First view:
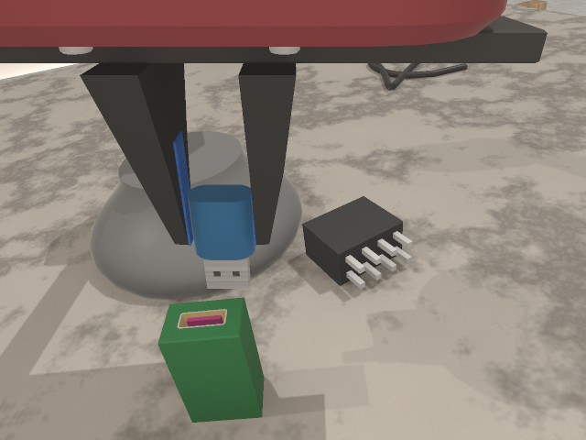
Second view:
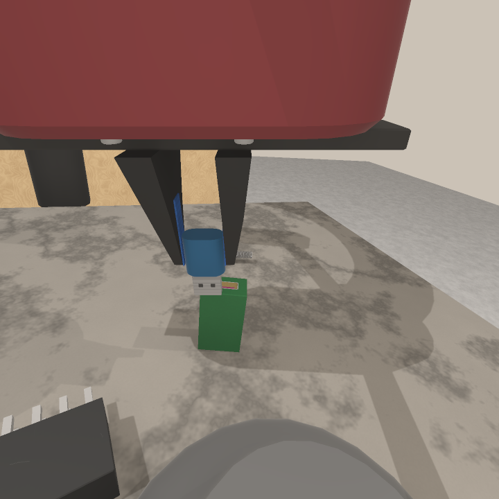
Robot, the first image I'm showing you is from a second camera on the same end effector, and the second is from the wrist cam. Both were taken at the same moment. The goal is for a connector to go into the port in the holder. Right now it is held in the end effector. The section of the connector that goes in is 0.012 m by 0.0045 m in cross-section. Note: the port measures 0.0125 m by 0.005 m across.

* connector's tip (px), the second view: x=208, y=292
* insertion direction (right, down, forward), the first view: [0.11, 0.81, 0.57]
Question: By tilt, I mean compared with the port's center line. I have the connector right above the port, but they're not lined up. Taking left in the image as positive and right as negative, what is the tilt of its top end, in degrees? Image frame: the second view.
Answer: 7°
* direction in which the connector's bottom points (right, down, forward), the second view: [0.00, 0.85, 0.53]
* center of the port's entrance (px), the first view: x=202, y=318
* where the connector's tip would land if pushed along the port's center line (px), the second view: x=208, y=296
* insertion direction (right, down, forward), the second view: [-0.11, 0.87, 0.48]
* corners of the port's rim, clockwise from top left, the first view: x=182, y=314, x=226, y=310, x=223, y=323, x=178, y=327
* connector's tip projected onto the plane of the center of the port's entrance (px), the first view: x=230, y=290
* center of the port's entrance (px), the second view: x=224, y=284
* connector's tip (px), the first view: x=229, y=284
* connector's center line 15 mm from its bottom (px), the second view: x=205, y=264
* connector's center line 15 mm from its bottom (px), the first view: x=224, y=241
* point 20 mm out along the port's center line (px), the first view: x=183, y=263
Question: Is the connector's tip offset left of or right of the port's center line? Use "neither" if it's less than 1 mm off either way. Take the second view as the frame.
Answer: left
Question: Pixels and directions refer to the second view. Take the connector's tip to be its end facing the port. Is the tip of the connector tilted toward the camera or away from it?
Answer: away
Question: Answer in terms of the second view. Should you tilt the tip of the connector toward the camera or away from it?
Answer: toward
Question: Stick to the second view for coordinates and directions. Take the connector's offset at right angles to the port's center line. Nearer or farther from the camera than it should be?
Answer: nearer
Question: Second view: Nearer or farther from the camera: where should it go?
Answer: farther
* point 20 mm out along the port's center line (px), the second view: x=227, y=249
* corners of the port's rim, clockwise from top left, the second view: x=212, y=280, x=237, y=283, x=237, y=289, x=211, y=286
